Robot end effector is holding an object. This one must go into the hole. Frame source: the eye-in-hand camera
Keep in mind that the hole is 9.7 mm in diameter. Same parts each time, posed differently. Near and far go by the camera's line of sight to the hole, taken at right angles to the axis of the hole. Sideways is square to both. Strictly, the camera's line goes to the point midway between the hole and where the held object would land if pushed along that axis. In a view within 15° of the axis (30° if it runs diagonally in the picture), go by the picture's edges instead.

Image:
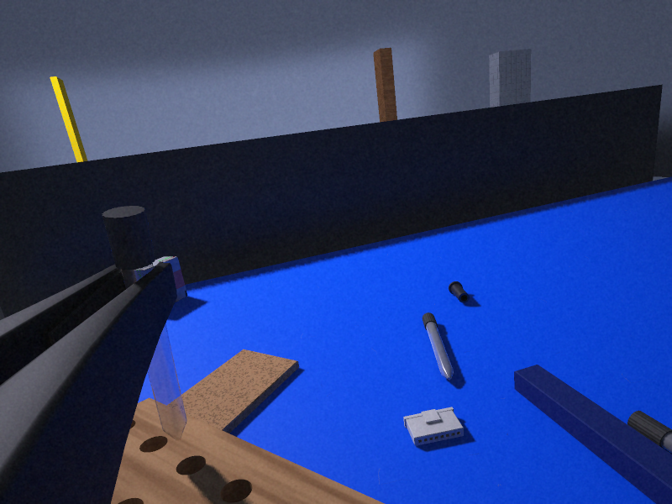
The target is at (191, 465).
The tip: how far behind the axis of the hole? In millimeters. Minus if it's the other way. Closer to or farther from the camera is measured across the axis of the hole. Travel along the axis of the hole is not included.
+9
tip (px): (178, 438)
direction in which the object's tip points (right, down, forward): [0.00, 0.91, 0.42]

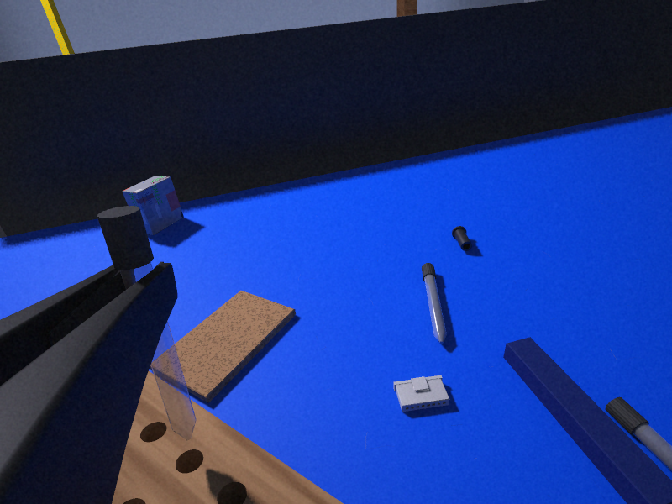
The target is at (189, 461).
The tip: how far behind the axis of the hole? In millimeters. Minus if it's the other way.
+2
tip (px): (188, 438)
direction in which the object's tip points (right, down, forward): [0.06, 0.91, 0.42]

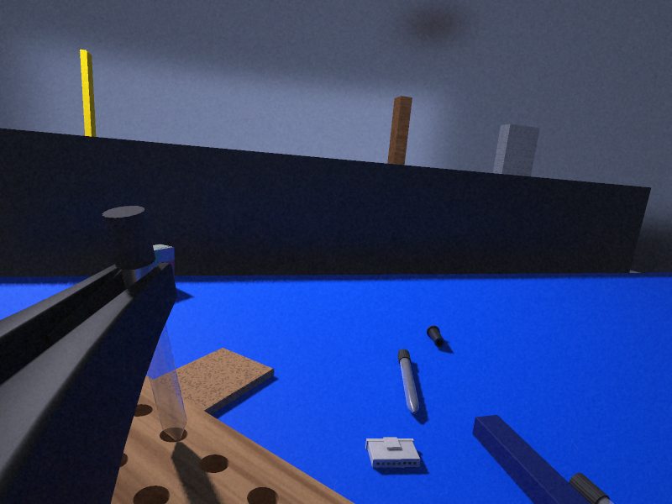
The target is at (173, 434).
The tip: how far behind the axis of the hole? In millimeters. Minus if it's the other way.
-4
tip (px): (178, 438)
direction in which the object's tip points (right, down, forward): [0.00, 0.91, 0.42]
